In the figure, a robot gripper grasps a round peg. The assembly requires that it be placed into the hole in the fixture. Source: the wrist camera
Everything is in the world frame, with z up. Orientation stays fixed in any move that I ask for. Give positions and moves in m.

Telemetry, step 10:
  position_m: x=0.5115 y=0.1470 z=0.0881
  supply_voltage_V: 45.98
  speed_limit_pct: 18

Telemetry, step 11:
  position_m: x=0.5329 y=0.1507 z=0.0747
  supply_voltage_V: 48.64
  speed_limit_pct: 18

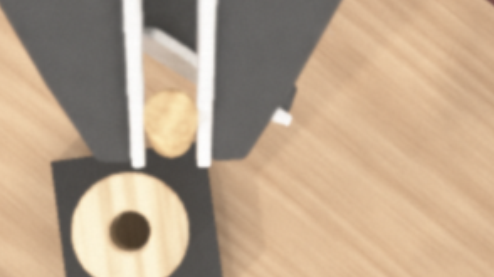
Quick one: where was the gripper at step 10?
x=0.5115 y=0.1470 z=0.0881
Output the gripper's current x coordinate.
0.5329
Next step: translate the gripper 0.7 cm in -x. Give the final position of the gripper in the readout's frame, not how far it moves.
x=0.5259 y=0.1507 z=0.0747
